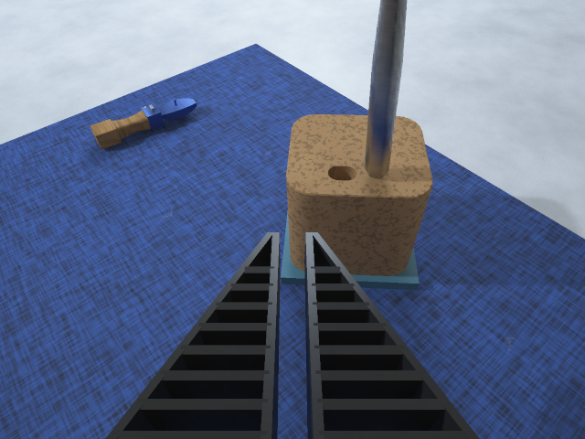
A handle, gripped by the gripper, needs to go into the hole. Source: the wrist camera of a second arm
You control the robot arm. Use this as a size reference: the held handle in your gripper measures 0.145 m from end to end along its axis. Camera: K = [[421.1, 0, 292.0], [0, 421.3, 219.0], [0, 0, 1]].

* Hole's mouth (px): [342, 173]
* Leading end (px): [375, 174]
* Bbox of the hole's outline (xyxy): [328, 165, 356, 180]
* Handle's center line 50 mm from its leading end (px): [386, 67]
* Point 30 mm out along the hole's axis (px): [347, 116]
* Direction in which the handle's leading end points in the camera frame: [0.06, 0.70, 0.71]
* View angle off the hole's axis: 48°

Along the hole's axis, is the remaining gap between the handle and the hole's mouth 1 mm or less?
Yes
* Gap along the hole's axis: 0.4 mm
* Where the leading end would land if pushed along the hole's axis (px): [375, 175]

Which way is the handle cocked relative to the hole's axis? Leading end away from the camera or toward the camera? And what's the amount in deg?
Toward, 3°

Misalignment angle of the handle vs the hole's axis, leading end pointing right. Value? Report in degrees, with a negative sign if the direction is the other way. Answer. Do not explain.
3

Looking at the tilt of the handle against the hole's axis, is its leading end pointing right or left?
Right

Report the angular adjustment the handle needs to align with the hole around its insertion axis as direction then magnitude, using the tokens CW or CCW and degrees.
CCW 21

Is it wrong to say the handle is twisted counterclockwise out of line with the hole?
Yes
